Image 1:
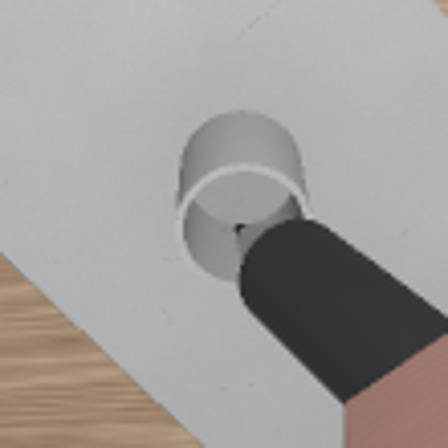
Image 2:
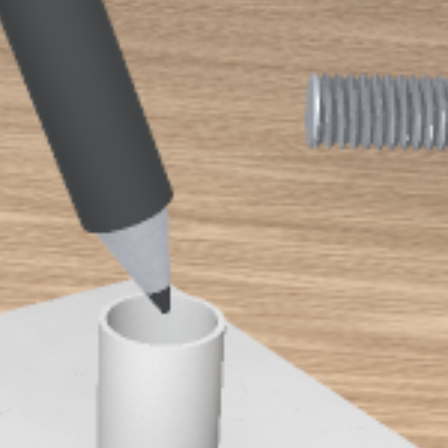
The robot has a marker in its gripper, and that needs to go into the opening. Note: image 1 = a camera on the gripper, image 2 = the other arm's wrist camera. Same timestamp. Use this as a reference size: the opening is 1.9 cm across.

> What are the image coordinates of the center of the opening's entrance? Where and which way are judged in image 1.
(243, 228)
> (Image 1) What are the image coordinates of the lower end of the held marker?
(239, 227)
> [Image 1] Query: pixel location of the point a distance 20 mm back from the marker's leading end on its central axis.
(292, 273)
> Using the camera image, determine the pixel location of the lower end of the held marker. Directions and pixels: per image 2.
(166, 311)
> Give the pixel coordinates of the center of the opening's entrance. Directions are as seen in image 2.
(162, 319)
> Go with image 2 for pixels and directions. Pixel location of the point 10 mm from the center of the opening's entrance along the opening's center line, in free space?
(164, 265)
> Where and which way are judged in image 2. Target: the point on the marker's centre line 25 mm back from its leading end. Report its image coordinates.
(116, 180)
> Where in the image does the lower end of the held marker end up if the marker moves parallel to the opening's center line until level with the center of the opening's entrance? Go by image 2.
(166, 322)
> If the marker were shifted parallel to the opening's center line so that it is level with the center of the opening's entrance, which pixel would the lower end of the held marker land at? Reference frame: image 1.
(239, 222)
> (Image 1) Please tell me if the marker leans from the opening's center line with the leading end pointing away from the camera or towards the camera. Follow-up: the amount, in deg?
1 degree away
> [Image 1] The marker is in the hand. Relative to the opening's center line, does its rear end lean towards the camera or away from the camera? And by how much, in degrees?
1 degree towards
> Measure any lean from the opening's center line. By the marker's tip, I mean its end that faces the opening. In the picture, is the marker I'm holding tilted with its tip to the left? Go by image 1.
Yes
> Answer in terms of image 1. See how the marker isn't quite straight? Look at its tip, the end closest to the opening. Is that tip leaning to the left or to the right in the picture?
Left
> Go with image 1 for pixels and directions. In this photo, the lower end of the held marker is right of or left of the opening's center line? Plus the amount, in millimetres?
1 mm left
